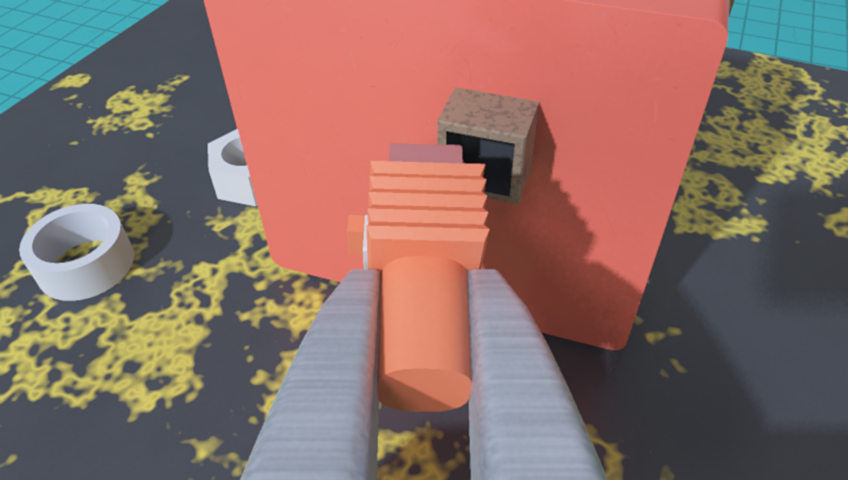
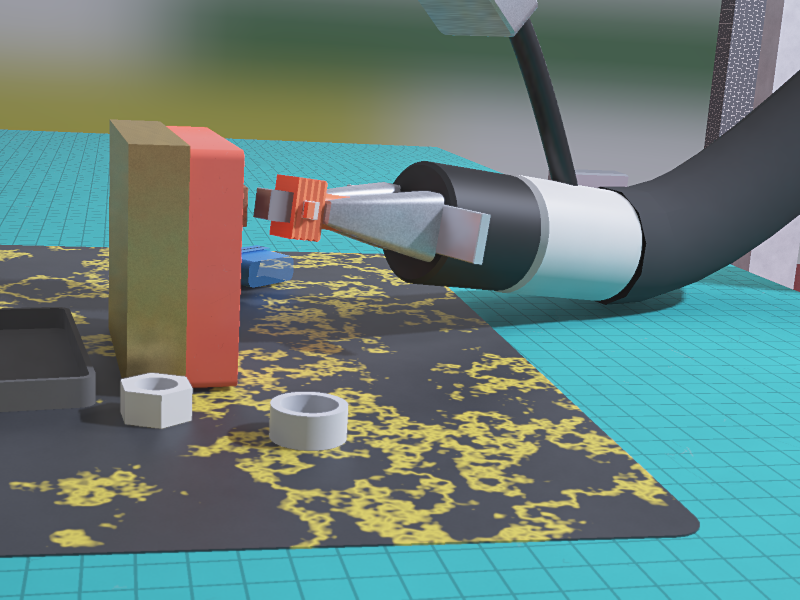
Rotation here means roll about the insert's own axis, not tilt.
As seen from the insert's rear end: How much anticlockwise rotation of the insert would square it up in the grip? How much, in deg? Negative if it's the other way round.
3

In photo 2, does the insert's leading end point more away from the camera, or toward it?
toward

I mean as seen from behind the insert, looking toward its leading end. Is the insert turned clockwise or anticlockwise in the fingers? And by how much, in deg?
3° clockwise

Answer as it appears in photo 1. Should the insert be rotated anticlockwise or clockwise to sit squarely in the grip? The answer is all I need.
anticlockwise

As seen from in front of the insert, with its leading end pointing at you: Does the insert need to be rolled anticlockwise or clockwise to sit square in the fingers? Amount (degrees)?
3° clockwise
